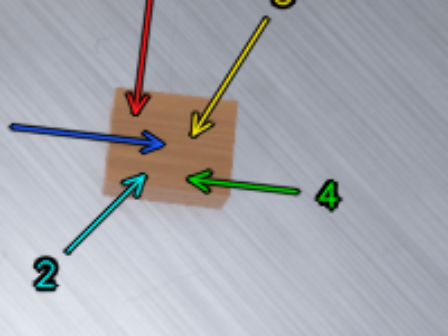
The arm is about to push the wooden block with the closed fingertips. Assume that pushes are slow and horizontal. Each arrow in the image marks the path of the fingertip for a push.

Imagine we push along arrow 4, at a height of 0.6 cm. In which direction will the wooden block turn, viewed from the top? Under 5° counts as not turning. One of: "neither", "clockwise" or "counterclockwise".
clockwise
